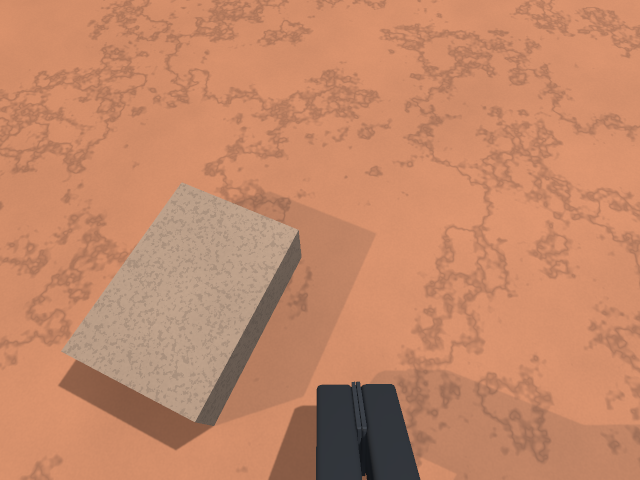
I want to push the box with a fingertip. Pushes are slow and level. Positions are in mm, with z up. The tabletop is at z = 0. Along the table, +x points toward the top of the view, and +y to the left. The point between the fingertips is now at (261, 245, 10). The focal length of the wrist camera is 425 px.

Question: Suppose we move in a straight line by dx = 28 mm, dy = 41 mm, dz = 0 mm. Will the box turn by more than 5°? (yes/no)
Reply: no
